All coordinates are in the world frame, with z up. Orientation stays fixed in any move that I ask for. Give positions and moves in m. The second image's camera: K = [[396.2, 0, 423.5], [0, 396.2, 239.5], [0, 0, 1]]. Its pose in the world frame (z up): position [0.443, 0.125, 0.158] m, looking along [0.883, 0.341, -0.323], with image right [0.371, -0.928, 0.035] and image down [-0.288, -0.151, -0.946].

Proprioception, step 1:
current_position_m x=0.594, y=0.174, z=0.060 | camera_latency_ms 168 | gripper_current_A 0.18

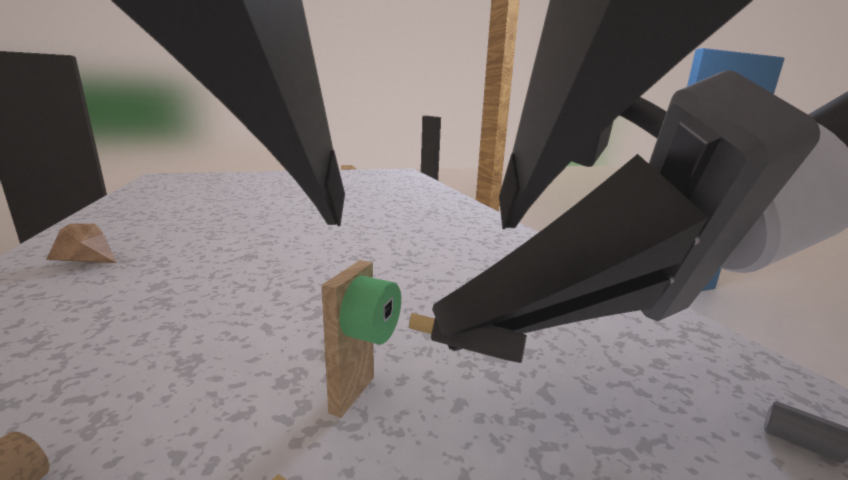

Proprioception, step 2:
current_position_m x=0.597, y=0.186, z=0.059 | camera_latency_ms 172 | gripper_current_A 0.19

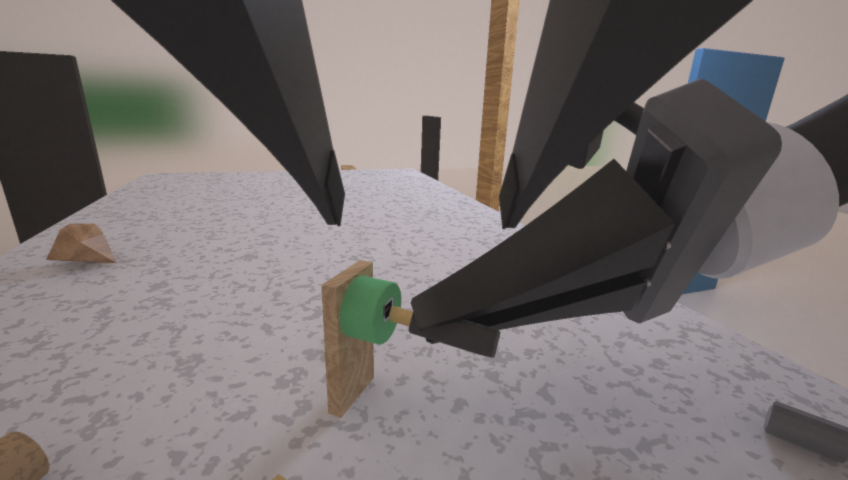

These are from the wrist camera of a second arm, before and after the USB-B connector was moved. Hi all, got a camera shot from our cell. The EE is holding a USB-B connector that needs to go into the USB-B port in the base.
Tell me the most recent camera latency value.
172 ms
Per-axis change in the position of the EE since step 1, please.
x=0.003, y=0.012, z=-0.001
